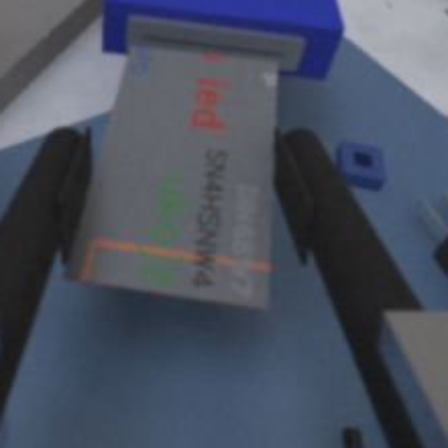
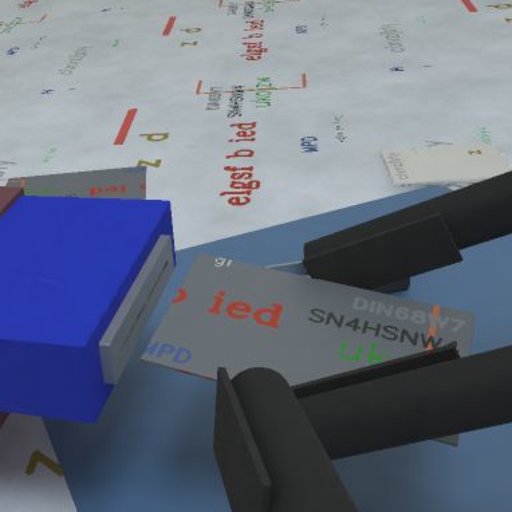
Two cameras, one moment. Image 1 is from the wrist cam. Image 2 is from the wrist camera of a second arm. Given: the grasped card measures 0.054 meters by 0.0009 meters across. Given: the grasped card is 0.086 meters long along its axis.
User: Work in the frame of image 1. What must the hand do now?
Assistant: Swing the grasped card's rear end 6° to the right and 7° nearer to the camera, pivoting on its tip. Turn it 6° clockwise, as seen from its rear end. Shift the grasped card 4.0 mm to the right and 4.5 mm further from the camera. Then slide it straight in.
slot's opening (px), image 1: [214, 46]
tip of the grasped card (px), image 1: [203, 54]
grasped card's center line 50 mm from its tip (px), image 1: [183, 173]
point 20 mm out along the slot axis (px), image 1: [213, 81]
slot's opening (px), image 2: [145, 303]
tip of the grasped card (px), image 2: [171, 303]
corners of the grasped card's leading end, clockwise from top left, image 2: [197, 255], [197, 257], [141, 357], [141, 355]
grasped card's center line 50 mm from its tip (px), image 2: [334, 342]
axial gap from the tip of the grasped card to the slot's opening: 10.2 mm
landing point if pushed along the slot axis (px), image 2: [140, 300]
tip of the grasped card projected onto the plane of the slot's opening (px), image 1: [204, 37]
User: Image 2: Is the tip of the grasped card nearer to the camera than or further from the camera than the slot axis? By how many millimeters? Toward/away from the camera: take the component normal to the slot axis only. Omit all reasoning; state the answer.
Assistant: nearer, 5.9 mm
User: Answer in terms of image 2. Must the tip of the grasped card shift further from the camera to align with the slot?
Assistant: yes
